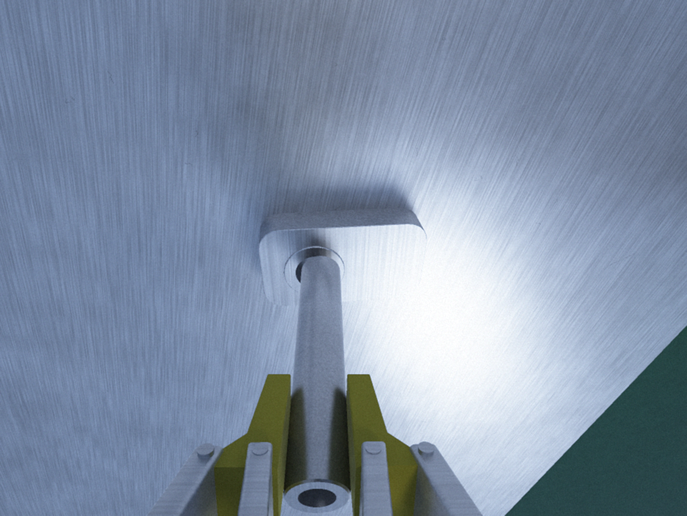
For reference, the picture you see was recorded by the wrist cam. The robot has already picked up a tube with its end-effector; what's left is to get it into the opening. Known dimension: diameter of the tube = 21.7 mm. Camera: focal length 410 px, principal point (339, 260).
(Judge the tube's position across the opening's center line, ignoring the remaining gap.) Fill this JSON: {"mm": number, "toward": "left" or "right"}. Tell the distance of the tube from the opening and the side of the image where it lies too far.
{"mm": 3.6, "toward": "right"}
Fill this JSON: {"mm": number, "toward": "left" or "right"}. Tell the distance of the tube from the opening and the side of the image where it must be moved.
{"mm": 3.6, "toward": "left"}
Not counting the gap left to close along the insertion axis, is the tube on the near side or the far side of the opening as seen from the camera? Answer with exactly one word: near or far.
near
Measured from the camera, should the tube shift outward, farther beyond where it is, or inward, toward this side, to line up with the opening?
Outward
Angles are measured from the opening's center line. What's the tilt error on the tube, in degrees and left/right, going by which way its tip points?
5° right
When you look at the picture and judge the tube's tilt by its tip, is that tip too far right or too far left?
The tip is too far right.
